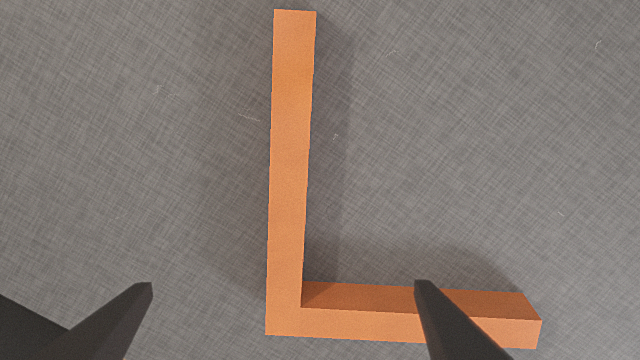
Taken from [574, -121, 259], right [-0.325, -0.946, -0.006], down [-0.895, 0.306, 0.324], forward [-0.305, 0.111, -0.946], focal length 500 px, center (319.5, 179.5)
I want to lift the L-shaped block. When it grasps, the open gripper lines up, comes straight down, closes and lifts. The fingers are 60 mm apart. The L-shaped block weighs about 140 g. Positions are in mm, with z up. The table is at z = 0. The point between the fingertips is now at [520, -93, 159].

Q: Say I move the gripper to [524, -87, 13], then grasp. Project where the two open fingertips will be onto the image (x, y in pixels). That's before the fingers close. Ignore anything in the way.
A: [231, 131] and [350, 130]

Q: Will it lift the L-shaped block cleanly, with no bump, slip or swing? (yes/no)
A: yes
